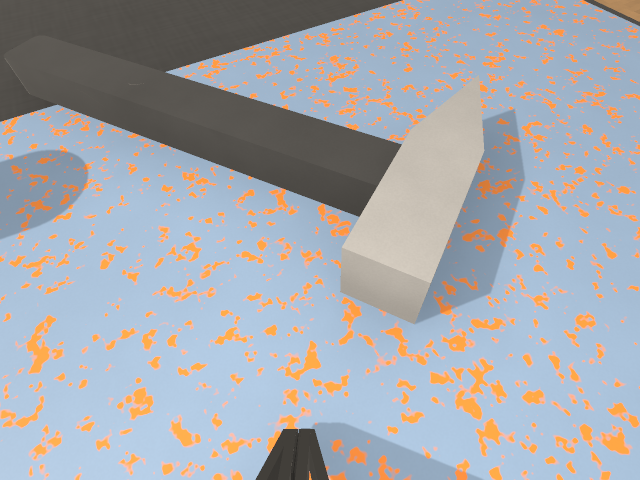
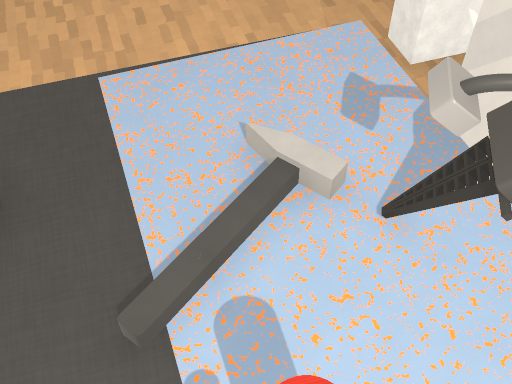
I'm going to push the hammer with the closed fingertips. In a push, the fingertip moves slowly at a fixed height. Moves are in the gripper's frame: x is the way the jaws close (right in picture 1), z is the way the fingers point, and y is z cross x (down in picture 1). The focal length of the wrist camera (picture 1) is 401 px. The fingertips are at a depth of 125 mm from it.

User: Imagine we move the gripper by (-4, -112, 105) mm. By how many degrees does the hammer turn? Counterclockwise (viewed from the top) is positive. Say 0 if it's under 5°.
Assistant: -30

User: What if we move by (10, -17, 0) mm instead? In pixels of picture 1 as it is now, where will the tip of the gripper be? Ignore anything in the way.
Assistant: (331, 386)
